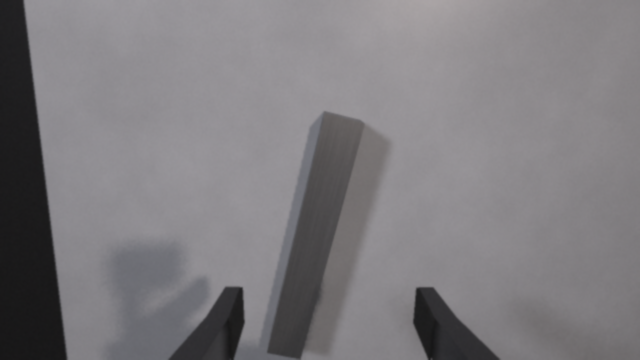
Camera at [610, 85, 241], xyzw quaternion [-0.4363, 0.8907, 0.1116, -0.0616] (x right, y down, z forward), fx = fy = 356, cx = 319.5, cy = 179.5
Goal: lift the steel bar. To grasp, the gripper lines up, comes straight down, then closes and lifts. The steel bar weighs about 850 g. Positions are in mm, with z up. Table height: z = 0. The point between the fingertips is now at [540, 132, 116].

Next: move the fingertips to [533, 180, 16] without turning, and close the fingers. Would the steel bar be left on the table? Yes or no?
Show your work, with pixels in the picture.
Open fingertips: [225, 264] and [324, 264]
Their height above the table: 16 mm
Way in: a finger hits the steel bar at [325, 260].
Answer: Yes

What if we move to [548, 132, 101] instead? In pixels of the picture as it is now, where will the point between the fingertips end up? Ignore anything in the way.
[317, 271]
